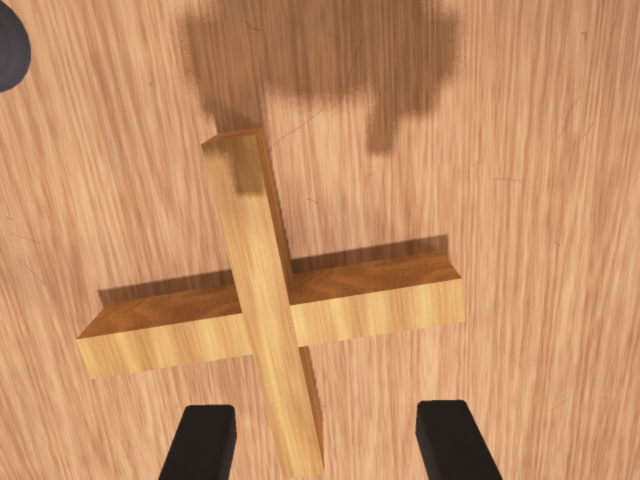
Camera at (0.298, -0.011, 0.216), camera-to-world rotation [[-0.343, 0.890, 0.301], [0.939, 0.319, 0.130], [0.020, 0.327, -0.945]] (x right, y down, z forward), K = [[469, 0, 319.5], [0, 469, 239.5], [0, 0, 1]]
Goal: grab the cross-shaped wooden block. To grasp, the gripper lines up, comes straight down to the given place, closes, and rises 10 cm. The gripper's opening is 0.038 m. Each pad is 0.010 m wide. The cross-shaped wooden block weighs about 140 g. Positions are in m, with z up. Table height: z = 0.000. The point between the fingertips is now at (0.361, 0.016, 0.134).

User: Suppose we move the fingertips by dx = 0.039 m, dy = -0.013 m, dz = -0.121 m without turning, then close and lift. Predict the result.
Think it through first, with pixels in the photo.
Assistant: Open fingertips: (223, 300) and (303, 299)
Their height above the table: 0.013 m
Way in: a finger hits the cross-shaped wooden block at (322, 313).
Answer: A finger hits the cross-shaped wooden block on the way in.

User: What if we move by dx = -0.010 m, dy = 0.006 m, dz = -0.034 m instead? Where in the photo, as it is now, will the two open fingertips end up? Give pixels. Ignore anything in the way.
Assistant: (286, 310) and (422, 308)

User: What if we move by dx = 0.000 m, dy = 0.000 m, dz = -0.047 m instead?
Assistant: (259, 313) and (382, 311)

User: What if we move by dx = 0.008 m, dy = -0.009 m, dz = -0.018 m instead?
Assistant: (205, 382) and (355, 379)

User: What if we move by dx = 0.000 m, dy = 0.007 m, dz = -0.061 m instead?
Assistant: (283, 299) and (395, 297)

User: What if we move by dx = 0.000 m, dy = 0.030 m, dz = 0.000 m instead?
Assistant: (369, 454) and (538, 450)

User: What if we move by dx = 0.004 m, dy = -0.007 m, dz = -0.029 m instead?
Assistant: (223, 349) and (362, 347)
